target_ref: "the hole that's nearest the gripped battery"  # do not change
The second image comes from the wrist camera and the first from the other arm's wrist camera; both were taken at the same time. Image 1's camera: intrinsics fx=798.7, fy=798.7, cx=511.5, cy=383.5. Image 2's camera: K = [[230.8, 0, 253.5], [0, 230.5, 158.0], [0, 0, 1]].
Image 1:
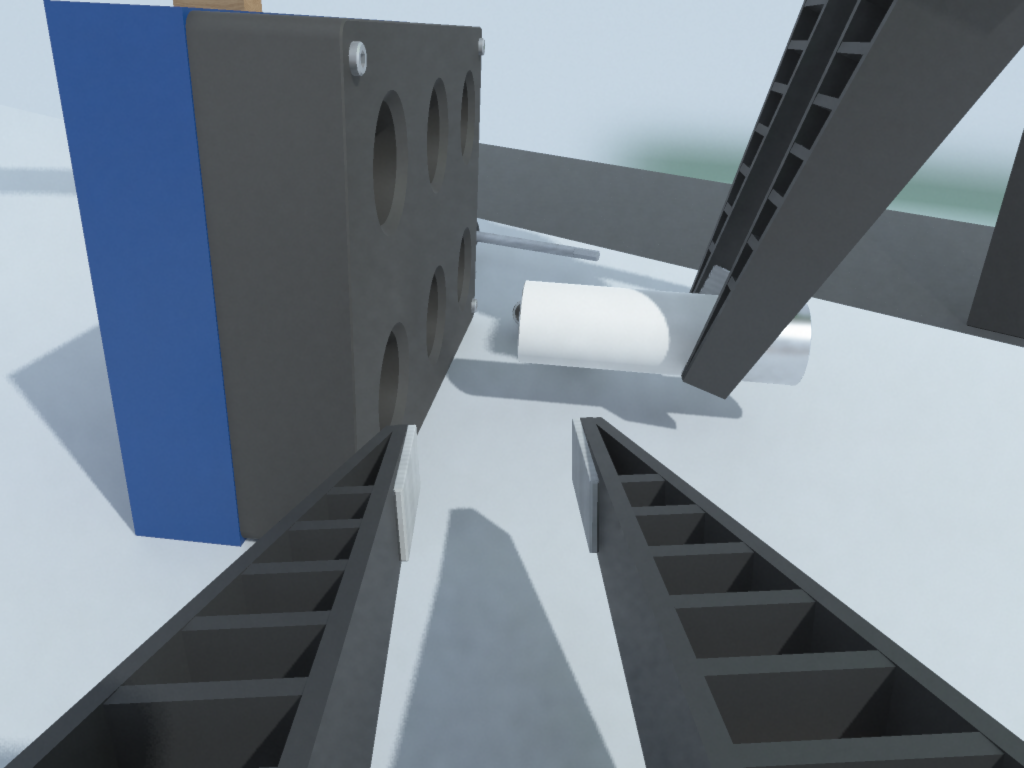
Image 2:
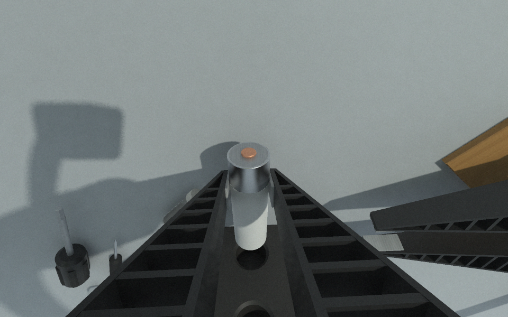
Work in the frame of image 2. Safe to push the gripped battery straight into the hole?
Yes. It's lined up and straight, so guide it straight in.
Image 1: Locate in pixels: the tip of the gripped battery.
(521, 321)
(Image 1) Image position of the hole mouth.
(436, 316)
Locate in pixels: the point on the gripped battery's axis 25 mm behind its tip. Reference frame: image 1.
(619, 329)
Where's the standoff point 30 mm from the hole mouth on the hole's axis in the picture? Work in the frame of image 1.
(552, 325)
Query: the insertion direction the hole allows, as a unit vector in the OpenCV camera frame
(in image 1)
[-0.99, -0.09, 0.08]
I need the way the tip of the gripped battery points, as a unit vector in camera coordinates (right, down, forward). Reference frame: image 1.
[-0.99, -0.09, 0.08]
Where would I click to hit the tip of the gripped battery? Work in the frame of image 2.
(250, 235)
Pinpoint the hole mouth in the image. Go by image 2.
(251, 252)
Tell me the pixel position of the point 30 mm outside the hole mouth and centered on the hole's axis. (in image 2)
(250, 228)
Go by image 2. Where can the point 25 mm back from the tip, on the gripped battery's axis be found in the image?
(250, 212)
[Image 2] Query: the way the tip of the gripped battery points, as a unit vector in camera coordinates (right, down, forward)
[0.00, 0.78, 0.63]
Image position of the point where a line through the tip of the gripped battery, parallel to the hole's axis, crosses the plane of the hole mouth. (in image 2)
(251, 252)
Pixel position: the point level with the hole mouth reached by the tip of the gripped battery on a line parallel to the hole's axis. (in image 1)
(436, 314)
